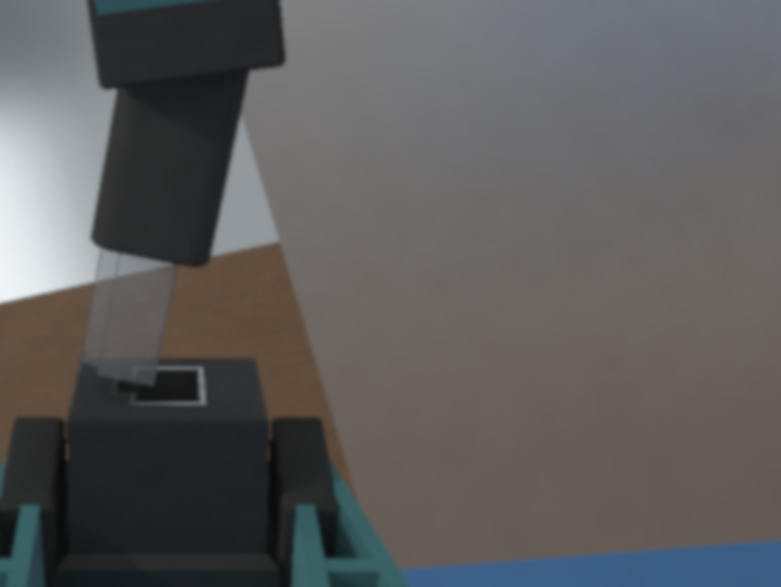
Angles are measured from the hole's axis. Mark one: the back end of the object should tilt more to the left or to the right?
left
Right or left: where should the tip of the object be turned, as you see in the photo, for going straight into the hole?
right
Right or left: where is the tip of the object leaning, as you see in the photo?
left
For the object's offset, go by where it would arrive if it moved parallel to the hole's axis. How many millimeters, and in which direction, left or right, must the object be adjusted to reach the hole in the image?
4.8 mm, right
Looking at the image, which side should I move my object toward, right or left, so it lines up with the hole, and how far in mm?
Right, 4.8 mm
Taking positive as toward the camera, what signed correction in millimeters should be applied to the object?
+3.2 mm
